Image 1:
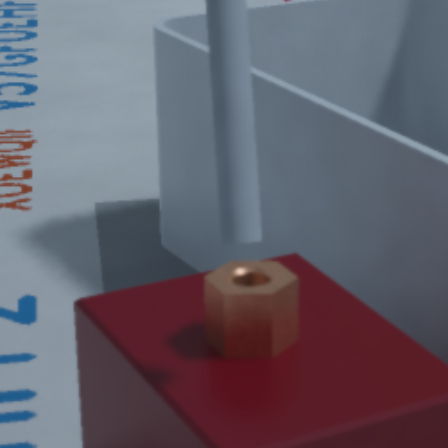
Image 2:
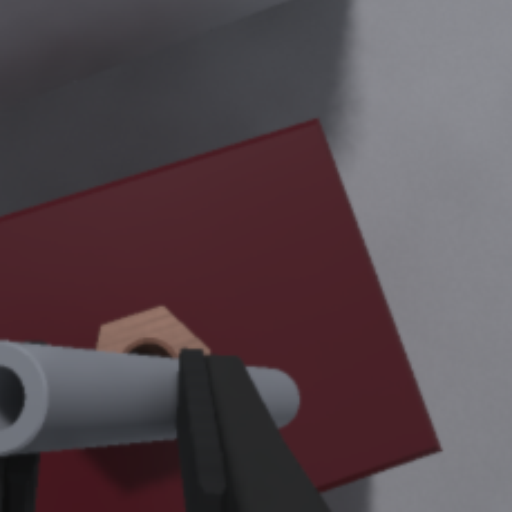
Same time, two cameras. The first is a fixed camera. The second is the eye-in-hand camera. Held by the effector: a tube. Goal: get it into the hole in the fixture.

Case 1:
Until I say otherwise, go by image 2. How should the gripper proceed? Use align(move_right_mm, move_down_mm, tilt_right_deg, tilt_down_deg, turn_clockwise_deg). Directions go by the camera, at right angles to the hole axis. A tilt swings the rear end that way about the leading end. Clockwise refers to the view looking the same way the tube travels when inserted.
align(-12.9, -3.2, 20, 0, 0)
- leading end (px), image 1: (241, 242)
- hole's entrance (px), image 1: (251, 277)
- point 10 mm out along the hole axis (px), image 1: (250, 222)
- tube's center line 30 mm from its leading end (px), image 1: (229, 52)
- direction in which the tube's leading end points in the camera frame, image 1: [0.06, 1.00, 0.00]
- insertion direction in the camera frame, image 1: [-0.04, 0.94, 0.34]
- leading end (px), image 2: (270, 398)
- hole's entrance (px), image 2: (149, 371)
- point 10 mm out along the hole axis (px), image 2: (154, 369)
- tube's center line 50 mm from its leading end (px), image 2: (130, 398)
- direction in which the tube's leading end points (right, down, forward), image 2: [0.33, 0.29, 0.90]
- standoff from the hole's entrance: 11.9 mm
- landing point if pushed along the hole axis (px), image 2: (256, 398)
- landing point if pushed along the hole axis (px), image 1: (242, 310)
